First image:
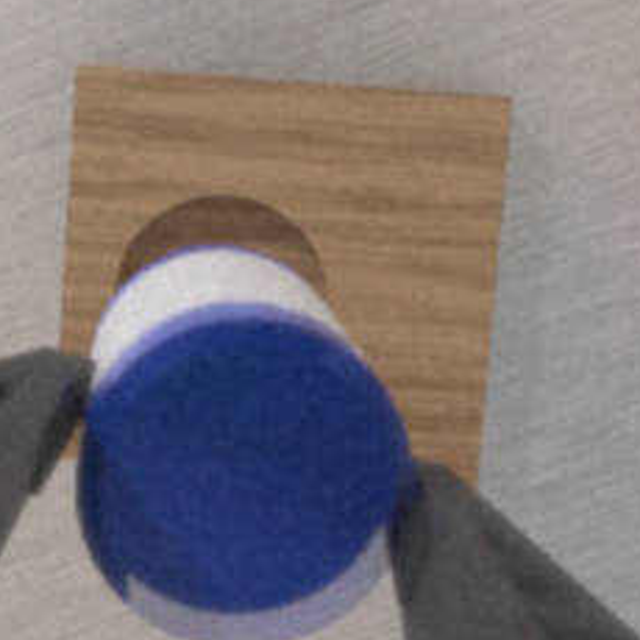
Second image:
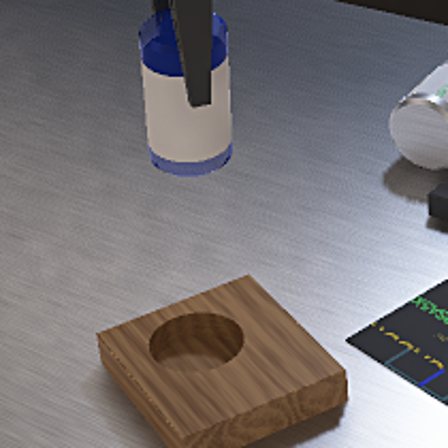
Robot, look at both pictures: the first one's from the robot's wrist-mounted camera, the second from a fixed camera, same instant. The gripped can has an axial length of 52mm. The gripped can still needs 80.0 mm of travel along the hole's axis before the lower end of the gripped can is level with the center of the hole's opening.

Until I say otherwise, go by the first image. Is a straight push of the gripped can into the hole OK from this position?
Not yet. Tilt the gripped can's back end 5° left, pivoting on its leading end. Shift the gripped can 3 mm left and 6 mm toward the bottom of the picture. Then push it straight in.
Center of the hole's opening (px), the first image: (220, 301)
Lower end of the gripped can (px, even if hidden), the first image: (215, 365)
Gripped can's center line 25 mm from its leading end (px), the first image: (228, 415)
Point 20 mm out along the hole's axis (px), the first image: (215, 322)
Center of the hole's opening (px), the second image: (196, 341)
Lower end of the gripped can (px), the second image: (191, 156)
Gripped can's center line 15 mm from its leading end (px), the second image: (188, 120)
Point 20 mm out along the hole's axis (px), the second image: (190, 298)
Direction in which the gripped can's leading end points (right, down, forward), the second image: [0.07, 0.78, 0.62]
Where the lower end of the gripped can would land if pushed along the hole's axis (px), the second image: (213, 339)
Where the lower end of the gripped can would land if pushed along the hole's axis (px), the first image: (237, 267)

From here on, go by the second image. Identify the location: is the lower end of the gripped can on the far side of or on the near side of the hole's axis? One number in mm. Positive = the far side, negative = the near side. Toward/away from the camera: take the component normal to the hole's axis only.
0

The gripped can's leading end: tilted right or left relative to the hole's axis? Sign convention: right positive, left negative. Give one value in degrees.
-3
